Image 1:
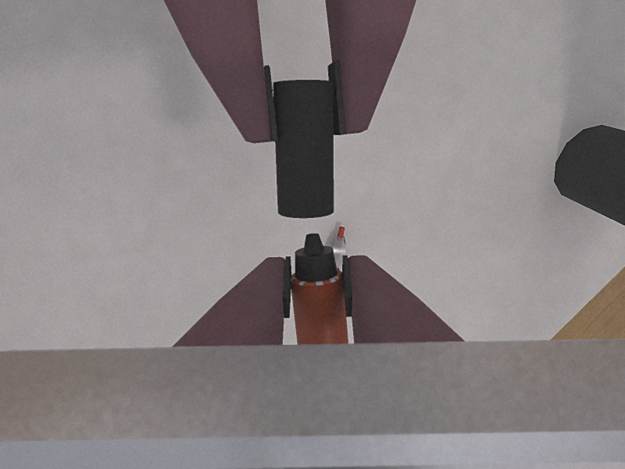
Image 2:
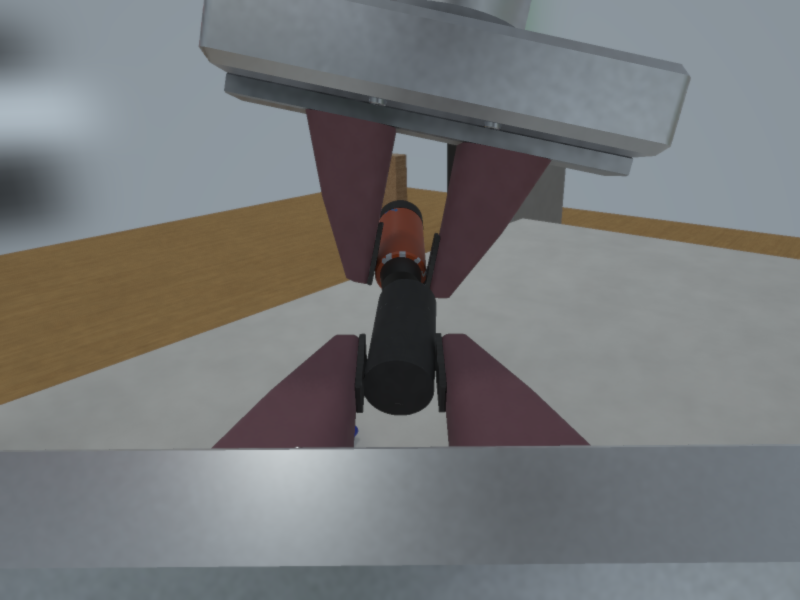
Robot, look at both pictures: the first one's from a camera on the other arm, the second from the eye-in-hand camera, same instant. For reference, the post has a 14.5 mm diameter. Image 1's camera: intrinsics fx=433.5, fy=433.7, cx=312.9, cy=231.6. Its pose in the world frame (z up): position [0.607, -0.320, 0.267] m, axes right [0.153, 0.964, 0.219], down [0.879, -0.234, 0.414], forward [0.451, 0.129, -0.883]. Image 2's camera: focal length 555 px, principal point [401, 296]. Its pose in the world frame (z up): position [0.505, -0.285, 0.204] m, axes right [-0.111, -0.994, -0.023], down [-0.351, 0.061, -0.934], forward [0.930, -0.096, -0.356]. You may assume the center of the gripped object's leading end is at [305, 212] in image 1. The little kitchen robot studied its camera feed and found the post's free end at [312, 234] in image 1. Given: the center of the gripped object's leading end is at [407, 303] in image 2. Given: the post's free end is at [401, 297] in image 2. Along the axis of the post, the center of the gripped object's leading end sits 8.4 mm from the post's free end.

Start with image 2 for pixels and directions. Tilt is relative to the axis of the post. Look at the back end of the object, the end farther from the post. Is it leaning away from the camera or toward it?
Toward it
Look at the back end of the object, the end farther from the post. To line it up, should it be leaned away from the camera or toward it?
Away
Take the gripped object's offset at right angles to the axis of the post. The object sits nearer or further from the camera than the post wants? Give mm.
Nearer, 3.0 mm.
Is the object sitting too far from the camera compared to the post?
No
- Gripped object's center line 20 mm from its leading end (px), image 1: [304, 149]
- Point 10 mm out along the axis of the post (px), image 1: [309, 205]
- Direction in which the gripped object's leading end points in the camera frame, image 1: [0.02, 0.97, 0.25]
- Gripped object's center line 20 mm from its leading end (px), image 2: [403, 342]
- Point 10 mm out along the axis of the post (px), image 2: [401, 315]
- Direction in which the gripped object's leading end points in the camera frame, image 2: [0.07, -0.53, 0.85]
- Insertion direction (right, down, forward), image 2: [-0.01, -0.55, 0.84]
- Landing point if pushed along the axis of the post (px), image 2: [406, 289]
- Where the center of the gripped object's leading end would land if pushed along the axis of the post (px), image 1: [308, 237]
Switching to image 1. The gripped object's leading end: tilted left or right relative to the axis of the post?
Left
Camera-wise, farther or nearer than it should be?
Nearer
